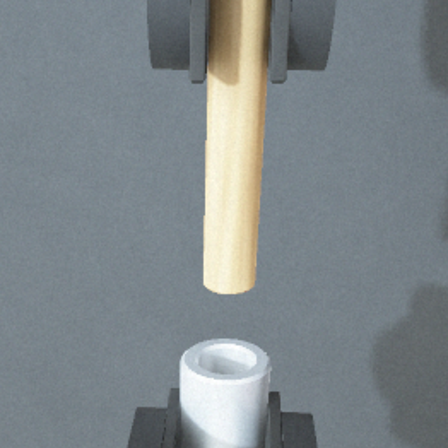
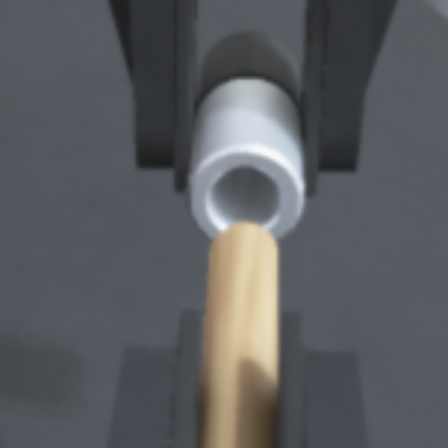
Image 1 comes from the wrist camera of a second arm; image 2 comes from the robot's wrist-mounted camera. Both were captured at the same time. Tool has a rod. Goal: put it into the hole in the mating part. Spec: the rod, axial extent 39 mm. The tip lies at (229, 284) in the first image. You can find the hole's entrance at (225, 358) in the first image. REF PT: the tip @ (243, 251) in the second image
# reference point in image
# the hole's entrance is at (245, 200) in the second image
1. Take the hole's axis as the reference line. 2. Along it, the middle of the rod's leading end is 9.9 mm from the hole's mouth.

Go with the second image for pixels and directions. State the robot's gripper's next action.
It's lined up and straight, so slide it straight in.
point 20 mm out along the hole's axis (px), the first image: (232, 198)
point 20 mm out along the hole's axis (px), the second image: (241, 308)
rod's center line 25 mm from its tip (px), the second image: (238, 407)
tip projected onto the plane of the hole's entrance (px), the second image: (245, 200)
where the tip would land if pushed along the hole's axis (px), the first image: (225, 358)
